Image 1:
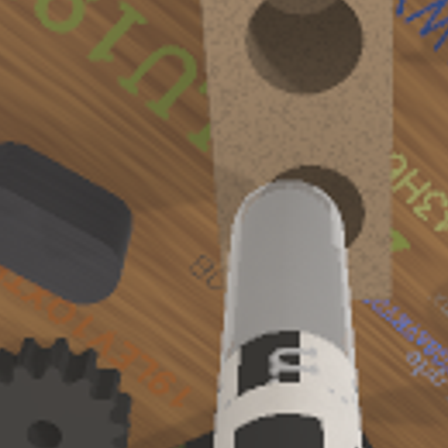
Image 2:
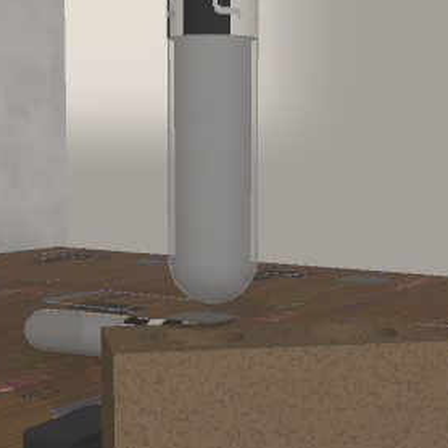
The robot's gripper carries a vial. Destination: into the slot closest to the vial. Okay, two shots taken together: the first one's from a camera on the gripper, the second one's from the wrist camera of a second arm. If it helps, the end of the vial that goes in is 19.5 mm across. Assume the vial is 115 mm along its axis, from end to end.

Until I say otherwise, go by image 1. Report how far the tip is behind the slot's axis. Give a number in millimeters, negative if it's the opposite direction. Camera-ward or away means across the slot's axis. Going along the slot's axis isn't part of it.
-4
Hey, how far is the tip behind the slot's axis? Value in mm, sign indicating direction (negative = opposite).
-4
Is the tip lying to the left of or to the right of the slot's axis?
left
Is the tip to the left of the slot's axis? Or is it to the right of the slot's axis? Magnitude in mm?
left, 4 mm
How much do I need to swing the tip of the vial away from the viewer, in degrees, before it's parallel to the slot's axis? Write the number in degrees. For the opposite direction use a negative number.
0
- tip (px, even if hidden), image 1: (288, 211)
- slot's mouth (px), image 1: (310, 214)
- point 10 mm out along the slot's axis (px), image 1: (311, 238)
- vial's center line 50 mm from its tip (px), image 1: (287, 361)
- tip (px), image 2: (212, 302)
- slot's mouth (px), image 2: (197, 336)
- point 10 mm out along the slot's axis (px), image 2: (197, 290)
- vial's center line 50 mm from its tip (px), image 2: (212, 72)
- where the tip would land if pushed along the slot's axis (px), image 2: (212, 332)
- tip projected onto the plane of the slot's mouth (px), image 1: (288, 195)
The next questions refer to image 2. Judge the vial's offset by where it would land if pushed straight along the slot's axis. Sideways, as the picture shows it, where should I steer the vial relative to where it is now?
Further left
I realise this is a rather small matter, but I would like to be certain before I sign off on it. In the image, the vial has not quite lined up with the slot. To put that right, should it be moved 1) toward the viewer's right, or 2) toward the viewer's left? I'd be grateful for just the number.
2
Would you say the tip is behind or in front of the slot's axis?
behind
